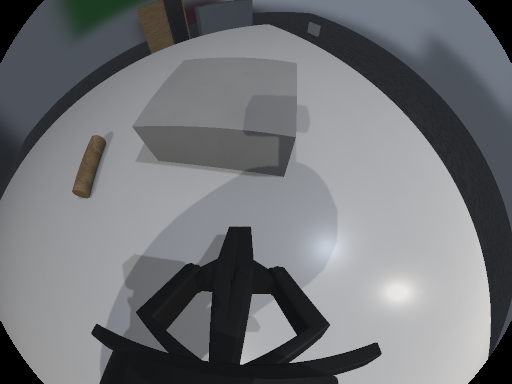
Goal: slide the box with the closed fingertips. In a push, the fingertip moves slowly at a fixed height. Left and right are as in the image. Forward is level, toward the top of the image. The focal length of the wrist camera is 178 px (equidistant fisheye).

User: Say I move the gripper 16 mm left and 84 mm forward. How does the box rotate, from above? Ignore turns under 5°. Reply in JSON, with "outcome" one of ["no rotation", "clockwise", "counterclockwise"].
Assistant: {"outcome": "no rotation"}
